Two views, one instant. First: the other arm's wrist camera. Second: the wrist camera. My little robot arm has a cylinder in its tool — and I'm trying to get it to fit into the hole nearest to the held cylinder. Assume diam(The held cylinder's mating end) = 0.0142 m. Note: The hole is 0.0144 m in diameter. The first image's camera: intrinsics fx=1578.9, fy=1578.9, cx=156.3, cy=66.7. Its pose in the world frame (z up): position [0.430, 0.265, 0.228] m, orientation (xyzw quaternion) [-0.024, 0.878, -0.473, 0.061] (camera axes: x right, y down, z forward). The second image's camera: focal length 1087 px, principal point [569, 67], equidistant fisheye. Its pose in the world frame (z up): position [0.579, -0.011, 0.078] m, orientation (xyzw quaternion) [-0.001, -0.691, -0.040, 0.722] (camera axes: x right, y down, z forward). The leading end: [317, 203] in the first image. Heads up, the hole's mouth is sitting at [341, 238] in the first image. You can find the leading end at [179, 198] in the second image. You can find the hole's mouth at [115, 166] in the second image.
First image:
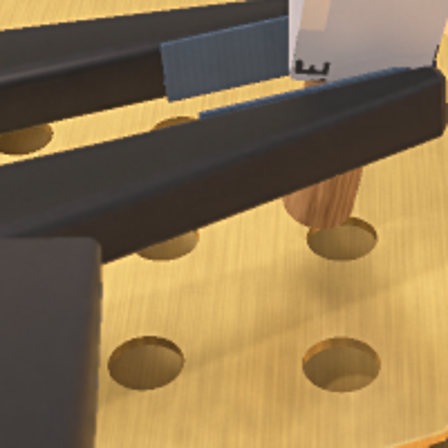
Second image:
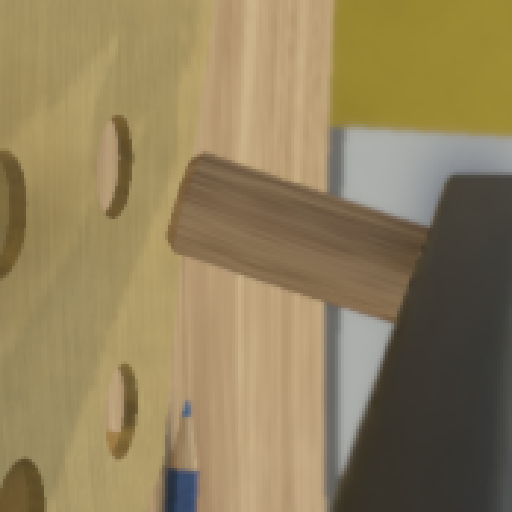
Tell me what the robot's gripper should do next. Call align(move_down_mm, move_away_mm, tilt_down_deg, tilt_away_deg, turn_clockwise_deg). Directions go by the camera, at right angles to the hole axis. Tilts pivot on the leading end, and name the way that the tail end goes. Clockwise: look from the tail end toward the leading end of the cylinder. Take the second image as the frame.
align(-3.6, 4.0, -14, -13, 0)
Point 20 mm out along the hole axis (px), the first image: [339, 158]
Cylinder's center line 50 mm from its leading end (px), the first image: [354, 39]
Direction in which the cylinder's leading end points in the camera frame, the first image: [-0.05, 0.64, 0.77]
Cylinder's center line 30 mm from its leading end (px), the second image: [389, 267]
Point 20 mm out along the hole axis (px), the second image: [251, 177]
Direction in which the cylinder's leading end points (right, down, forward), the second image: [-0.92, -0.32, -0.22]
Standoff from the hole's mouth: 11.1 mm
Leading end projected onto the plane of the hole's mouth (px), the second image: [103, 191]
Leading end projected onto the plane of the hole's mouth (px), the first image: [318, 246]
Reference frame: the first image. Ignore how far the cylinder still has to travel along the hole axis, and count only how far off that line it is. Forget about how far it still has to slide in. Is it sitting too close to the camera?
Yes
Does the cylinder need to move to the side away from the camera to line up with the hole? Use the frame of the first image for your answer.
Yes
